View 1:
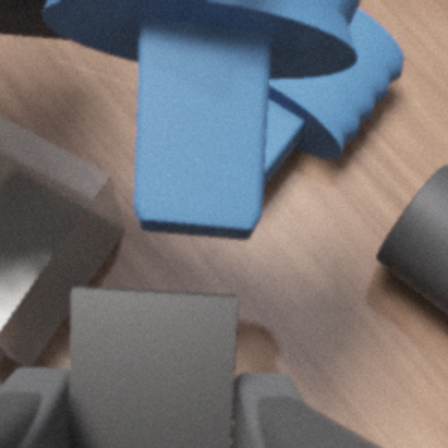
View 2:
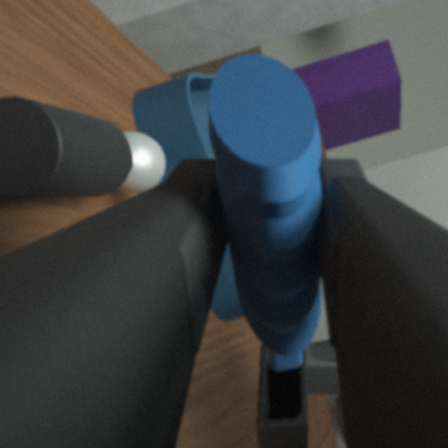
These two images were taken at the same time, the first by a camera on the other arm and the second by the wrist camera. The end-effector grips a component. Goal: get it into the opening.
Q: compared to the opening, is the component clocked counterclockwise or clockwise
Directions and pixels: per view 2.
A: counterclockwise

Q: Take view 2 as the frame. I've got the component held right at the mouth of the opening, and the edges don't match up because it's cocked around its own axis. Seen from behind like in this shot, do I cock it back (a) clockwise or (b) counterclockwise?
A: a

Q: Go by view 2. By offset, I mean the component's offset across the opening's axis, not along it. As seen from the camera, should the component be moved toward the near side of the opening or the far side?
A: near

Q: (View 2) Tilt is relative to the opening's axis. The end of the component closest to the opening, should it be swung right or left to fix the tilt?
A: It should be swung left.

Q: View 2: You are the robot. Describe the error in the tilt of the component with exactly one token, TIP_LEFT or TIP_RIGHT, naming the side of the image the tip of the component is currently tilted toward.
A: TIP_RIGHT

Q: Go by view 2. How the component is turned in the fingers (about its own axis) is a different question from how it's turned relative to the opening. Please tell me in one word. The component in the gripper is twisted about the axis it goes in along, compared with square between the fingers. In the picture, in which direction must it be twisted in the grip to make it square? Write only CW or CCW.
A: CW

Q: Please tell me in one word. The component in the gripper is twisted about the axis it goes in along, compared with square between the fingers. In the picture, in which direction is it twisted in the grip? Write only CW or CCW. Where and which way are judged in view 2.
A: CCW

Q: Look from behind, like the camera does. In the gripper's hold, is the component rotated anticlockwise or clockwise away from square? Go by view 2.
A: It's rotated anticlockwise by 8.0 degrees.
